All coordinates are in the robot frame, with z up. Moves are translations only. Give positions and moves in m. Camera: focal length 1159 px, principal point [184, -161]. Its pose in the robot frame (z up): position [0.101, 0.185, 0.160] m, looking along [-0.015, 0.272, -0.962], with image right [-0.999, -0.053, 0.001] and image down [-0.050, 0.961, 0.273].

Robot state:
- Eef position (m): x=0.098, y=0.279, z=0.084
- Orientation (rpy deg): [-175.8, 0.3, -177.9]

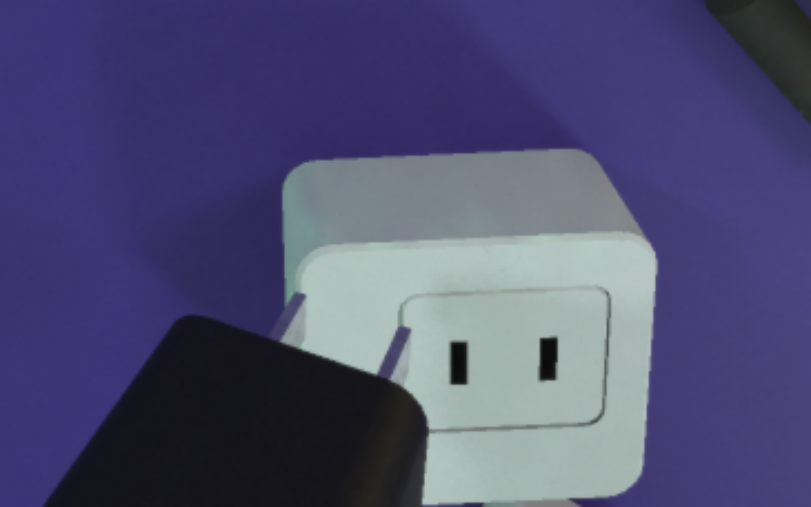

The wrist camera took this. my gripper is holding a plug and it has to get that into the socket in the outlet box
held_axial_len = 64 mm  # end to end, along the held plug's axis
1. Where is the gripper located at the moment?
x=0.098, y=0.279, z=0.084

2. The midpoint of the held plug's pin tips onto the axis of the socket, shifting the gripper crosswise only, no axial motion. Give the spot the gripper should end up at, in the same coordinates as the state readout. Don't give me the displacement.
x=0.071, y=0.301, z=0.084

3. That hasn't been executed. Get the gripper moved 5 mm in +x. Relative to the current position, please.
x=0.005, y=0.000, z=0.000
